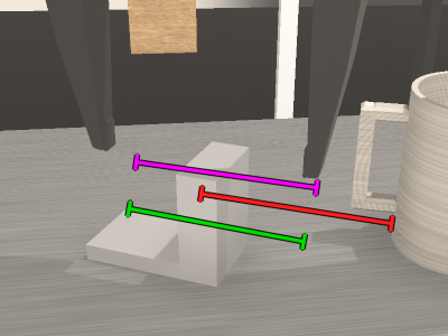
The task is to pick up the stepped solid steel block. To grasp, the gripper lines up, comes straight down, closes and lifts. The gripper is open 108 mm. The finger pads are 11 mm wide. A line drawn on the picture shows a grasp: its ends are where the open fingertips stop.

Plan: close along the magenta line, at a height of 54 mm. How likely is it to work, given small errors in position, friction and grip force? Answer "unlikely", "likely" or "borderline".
likely
